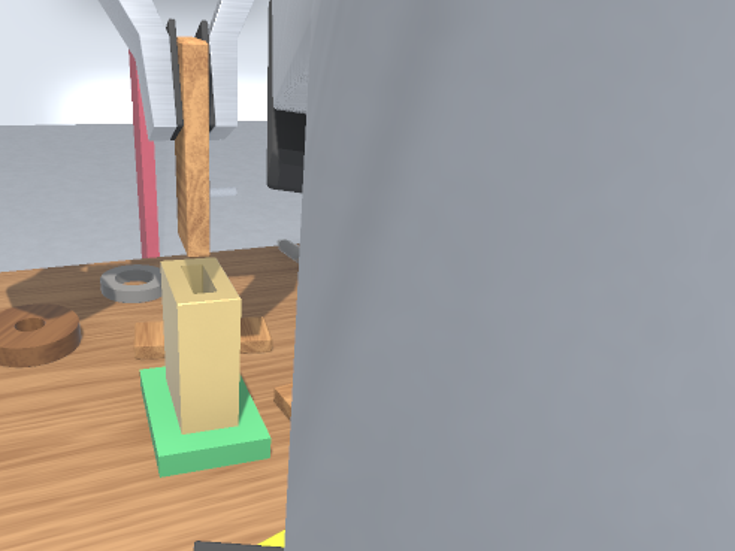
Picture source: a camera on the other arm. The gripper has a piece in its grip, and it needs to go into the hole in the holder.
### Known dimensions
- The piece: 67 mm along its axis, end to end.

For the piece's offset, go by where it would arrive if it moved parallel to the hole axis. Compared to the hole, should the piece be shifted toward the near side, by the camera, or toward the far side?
Toward the near side, 5.0 mm.
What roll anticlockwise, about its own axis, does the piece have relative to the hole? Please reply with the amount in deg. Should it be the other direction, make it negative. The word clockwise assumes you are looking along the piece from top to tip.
-1.4
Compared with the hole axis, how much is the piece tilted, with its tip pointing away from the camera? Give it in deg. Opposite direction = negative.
0.1
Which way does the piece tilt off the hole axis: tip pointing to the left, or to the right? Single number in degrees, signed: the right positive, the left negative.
0.2
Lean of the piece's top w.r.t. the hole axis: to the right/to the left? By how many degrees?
0.2 deg left
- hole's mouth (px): (198, 278)
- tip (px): (193, 246)
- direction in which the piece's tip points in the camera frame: [-0.04, 0.88, 0.48]
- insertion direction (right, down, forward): [-0.04, 0.88, 0.48]
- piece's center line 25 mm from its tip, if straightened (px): (192, 176)
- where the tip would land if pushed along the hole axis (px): (193, 273)
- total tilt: 0.2 deg
